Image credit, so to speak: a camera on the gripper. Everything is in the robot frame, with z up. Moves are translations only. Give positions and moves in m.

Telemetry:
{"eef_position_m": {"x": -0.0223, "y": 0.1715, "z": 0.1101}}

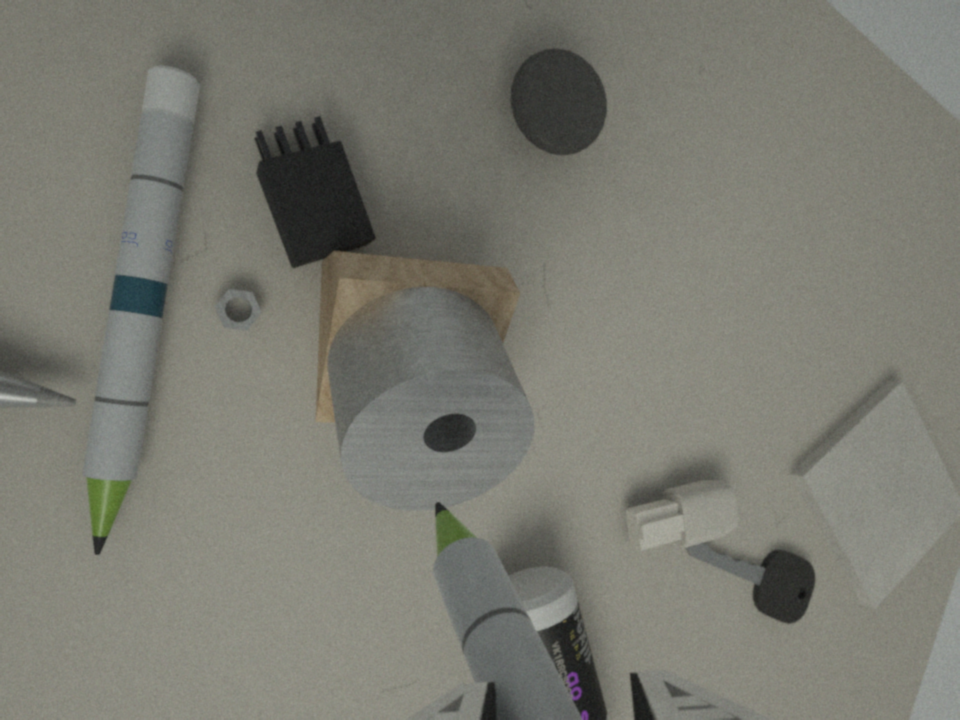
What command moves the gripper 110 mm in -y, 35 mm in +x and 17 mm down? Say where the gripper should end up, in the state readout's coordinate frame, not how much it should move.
{"x": 0.0127, "y": 0.0615, "z": 0.0931}
